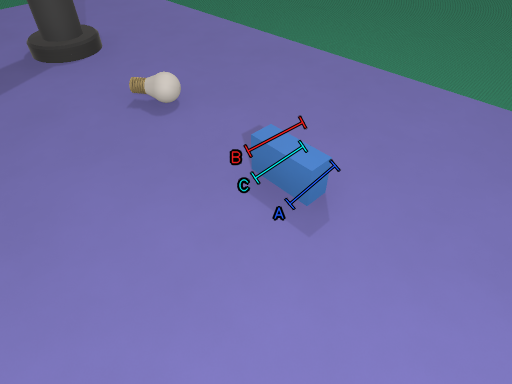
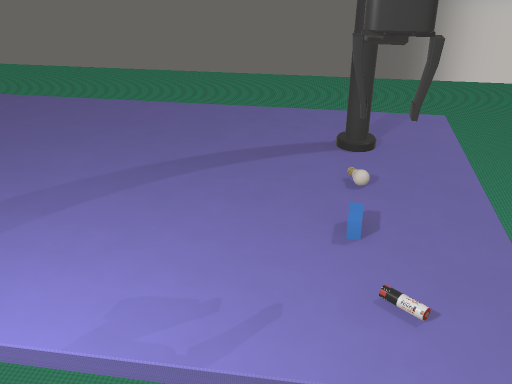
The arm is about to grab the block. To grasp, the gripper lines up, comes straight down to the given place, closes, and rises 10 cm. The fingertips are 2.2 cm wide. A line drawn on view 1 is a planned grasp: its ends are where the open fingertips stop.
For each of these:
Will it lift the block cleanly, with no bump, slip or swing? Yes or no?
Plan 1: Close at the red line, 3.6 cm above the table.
No
